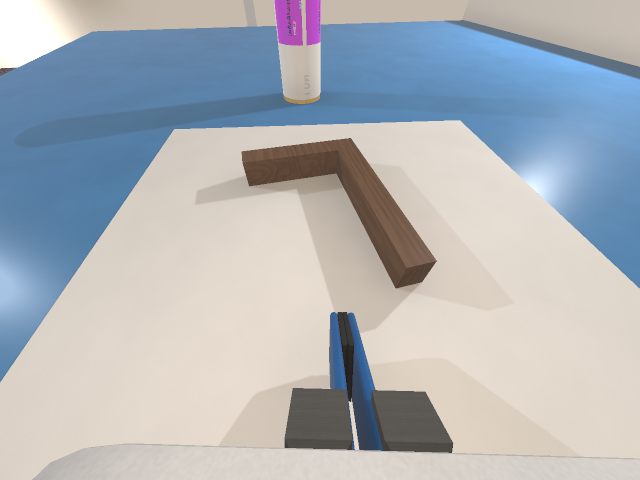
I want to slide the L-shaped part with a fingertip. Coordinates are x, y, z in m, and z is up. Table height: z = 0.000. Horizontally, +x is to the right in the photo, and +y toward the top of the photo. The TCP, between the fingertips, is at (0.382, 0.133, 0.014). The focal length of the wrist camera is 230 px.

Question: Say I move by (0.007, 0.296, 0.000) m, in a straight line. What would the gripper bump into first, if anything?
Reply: The L-shaped part

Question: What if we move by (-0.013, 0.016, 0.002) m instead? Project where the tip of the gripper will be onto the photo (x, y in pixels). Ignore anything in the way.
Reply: (314, 300)
